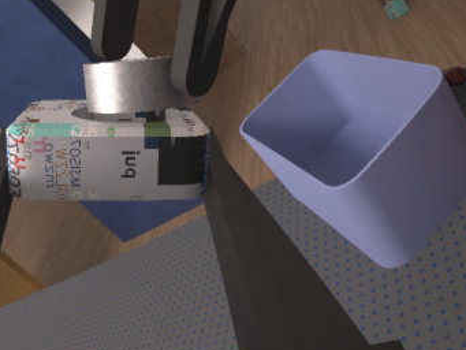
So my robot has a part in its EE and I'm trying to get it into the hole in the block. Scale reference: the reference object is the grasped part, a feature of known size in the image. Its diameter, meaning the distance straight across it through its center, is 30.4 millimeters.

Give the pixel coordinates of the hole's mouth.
(127, 111)
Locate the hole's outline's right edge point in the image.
(183, 112)
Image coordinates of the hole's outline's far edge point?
(128, 102)
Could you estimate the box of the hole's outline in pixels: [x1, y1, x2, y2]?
[71, 102, 183, 122]
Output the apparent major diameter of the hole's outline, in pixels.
112 px
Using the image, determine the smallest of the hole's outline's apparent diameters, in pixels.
21 px
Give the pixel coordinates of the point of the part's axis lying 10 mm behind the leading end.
(141, 67)
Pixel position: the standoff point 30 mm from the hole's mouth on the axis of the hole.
(127, 1)
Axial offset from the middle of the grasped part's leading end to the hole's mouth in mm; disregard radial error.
2.8 mm
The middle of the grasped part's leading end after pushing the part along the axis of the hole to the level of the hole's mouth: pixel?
(145, 115)
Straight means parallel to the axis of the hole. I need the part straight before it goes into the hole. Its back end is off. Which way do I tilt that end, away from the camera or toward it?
Toward the camera.
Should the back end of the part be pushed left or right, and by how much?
Right, 5.8°
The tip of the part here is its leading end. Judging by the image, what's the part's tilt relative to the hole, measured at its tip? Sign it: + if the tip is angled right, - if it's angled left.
5.8°
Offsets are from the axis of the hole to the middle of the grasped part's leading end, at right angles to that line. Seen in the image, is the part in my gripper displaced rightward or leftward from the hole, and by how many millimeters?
Rightward, 4.8 mm
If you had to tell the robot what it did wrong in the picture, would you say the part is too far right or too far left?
I'd say it's too far right.
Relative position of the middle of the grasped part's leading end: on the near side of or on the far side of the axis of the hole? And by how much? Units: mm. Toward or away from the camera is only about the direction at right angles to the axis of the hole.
near side, 5.0 mm
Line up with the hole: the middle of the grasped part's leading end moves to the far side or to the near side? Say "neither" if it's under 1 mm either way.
far side
